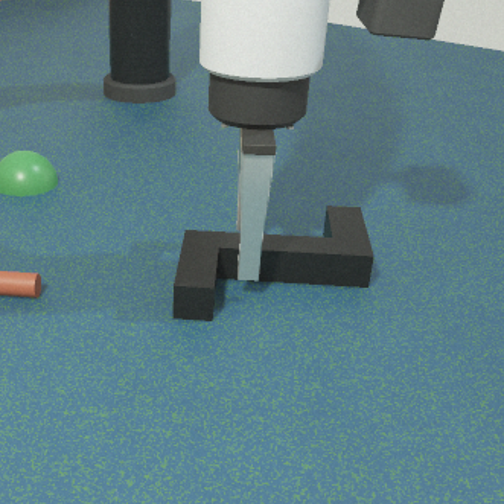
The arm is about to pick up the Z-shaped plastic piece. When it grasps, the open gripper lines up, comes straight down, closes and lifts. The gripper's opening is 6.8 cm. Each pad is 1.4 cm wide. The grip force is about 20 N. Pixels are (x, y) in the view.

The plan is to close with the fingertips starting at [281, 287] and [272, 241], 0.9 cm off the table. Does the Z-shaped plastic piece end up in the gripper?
Yes
